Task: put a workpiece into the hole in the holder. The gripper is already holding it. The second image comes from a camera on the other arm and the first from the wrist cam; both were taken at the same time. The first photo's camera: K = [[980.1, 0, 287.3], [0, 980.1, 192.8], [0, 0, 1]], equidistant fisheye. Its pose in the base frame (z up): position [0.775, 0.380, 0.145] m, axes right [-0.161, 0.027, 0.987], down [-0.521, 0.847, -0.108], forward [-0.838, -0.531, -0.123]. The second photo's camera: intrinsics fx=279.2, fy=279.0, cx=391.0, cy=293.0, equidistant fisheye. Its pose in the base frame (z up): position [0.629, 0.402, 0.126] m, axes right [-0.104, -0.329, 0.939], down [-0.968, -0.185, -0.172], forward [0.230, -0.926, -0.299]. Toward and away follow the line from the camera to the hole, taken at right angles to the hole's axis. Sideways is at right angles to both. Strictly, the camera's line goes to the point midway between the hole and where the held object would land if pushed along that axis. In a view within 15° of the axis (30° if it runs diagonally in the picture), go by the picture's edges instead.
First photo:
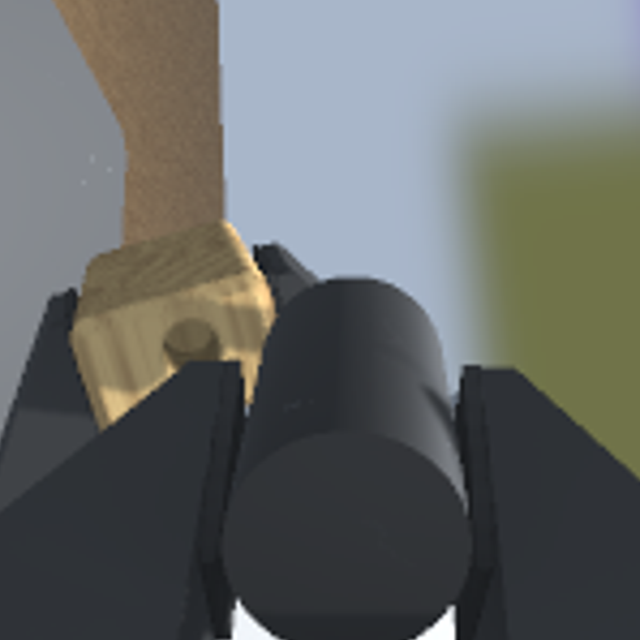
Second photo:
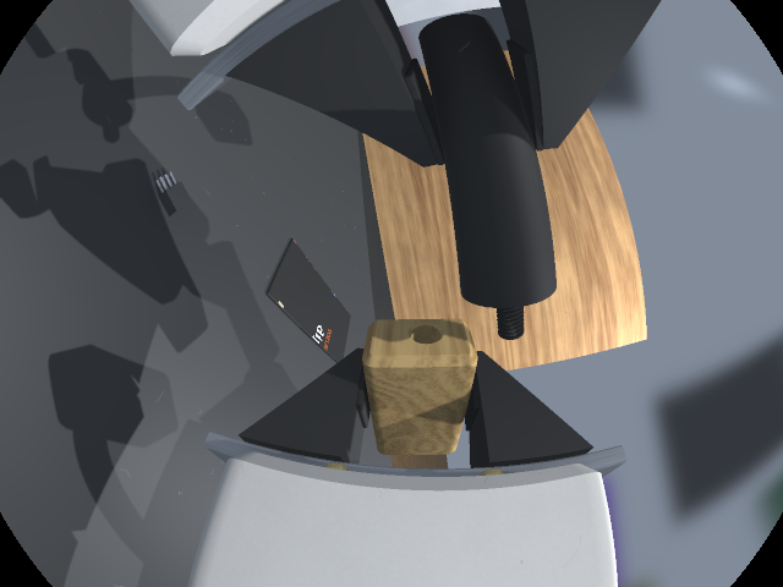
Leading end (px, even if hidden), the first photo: [352, 347]
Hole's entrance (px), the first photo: [192, 350]
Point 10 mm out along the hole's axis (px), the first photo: [195, 370]
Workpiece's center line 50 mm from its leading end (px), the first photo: [350, 432]
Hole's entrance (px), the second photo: [425, 332]
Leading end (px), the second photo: [511, 333]
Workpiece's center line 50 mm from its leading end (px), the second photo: [489, 150]
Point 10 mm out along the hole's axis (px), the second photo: [426, 304]
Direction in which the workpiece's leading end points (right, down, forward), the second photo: [0.22, 0.92, 0.34]
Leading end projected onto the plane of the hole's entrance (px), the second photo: [508, 342]
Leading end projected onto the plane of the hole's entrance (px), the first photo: [348, 341]

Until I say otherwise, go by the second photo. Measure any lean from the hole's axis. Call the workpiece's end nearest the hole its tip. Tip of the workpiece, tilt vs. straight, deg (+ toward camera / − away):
6°

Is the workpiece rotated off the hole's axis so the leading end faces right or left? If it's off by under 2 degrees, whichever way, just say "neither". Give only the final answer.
Right

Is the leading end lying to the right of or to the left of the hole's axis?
Right

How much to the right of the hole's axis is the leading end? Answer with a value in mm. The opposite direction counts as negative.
25.2
